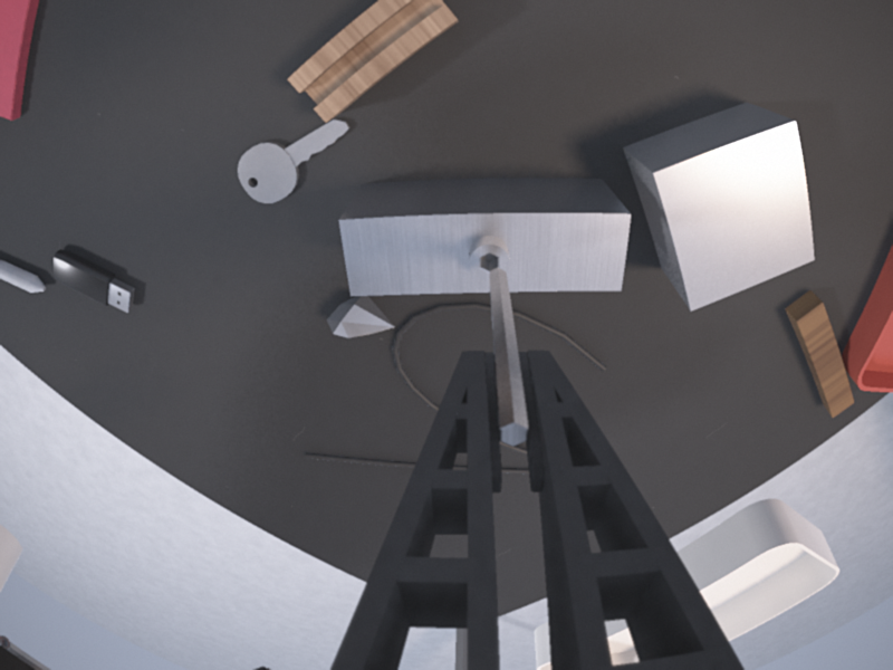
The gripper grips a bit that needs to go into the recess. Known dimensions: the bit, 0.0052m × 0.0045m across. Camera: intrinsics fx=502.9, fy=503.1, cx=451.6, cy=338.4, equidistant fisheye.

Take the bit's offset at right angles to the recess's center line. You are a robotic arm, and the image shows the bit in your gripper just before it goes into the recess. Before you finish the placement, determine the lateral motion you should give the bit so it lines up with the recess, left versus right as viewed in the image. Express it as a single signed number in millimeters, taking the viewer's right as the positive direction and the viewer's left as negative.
-2 mm

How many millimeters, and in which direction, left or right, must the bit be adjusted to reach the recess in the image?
2 mm, left

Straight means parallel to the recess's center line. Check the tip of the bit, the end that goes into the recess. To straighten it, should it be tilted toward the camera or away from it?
Toward the camera

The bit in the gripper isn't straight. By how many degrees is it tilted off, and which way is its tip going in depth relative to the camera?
3.6°, tip away from the camera
